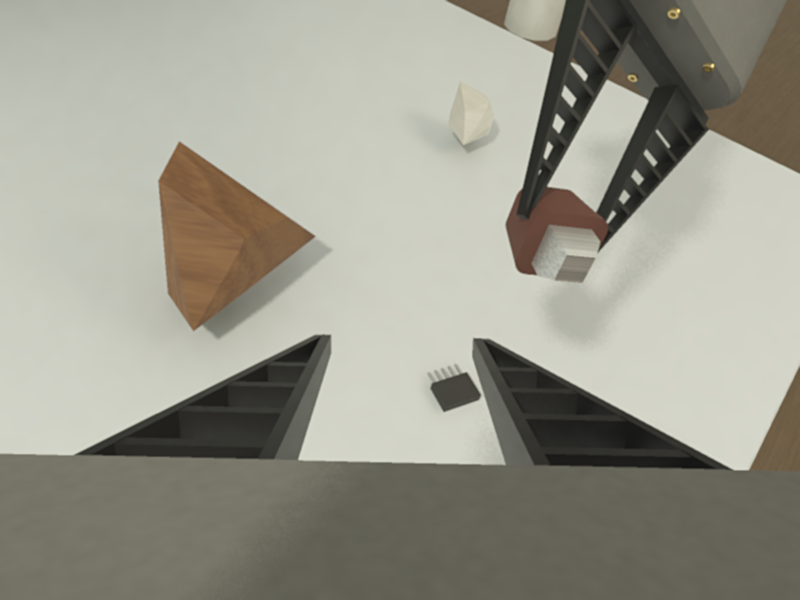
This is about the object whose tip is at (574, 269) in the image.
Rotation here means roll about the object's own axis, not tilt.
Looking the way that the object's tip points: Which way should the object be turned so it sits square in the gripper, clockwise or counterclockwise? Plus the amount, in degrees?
Counterclockwise, 32°
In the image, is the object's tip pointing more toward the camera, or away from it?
Toward
